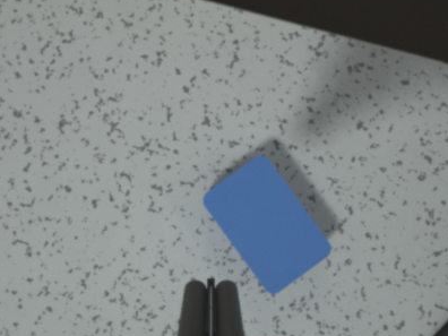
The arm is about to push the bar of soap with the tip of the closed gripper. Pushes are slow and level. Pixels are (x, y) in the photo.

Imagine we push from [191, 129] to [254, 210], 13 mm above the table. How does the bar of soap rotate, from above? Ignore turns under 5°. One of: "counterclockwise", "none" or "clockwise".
none
